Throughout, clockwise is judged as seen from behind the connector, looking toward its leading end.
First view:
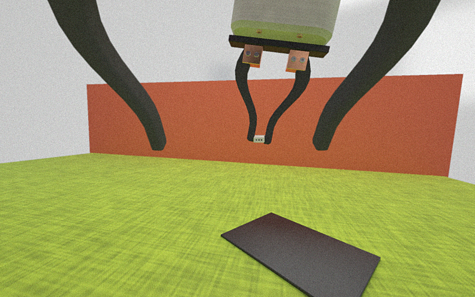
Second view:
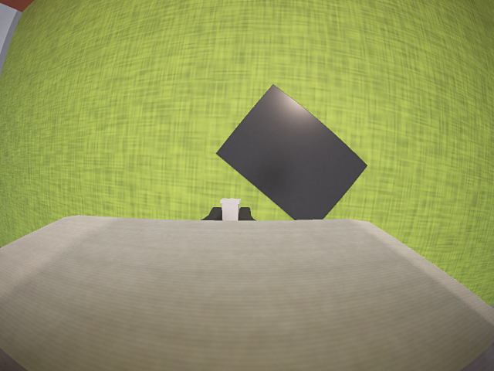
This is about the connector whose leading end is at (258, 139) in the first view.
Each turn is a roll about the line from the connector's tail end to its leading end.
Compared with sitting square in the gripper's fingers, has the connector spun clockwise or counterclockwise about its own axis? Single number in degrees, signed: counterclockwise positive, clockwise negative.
-11
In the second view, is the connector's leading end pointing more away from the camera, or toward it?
Away
